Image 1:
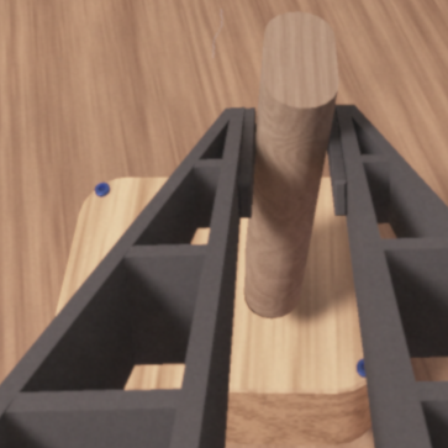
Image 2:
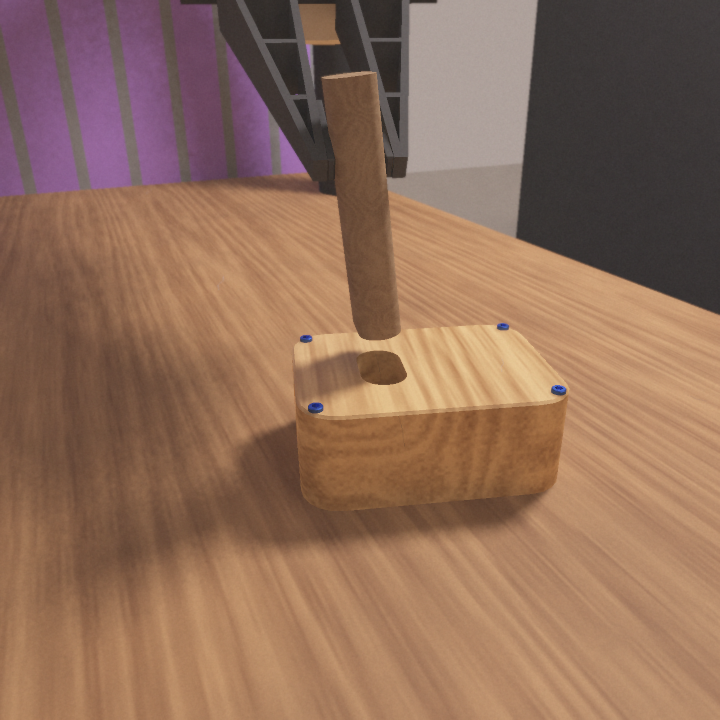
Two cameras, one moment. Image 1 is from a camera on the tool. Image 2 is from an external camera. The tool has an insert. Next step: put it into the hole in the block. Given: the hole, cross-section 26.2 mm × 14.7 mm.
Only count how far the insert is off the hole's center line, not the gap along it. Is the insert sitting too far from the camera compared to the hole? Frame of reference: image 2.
Yes
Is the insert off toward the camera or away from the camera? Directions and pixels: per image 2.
away from the camera
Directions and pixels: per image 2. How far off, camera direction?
6.4 mm too far from the camera.
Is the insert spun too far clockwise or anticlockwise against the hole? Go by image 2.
anticlockwise
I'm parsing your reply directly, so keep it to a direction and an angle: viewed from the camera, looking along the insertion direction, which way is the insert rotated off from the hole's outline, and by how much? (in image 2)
counterclockwise 2°
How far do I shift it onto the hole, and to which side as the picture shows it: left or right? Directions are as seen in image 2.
1.5 mm to the right
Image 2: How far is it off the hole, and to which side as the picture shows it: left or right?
1.5 mm to the left
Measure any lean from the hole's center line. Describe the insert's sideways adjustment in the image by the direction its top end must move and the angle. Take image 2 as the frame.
Right, 6°
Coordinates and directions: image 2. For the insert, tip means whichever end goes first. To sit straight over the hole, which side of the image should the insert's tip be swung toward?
Left
